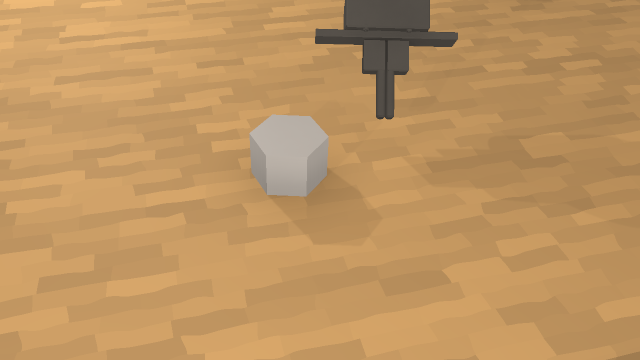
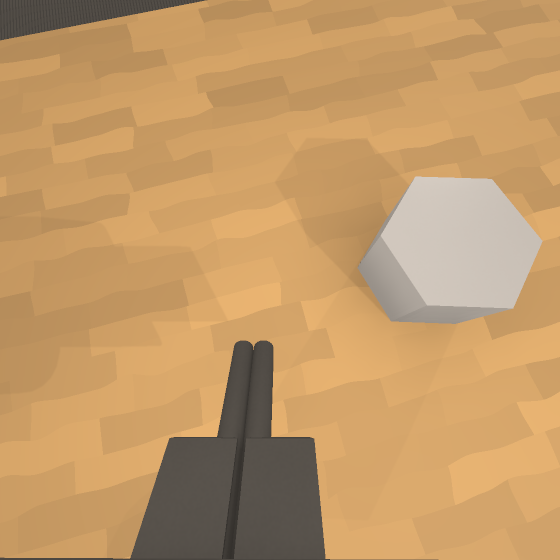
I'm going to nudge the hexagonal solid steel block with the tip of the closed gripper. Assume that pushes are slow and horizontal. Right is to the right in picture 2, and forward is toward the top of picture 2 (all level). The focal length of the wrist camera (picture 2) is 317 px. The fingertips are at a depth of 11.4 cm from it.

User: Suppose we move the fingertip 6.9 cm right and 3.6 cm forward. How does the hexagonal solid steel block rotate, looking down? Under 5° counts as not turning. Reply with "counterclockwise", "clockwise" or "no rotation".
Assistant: no rotation

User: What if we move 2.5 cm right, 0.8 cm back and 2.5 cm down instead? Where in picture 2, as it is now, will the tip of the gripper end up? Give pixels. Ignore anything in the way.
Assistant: (316, 372)

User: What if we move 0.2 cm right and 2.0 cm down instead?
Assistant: (262, 352)

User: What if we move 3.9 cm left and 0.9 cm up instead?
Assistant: (134, 348)
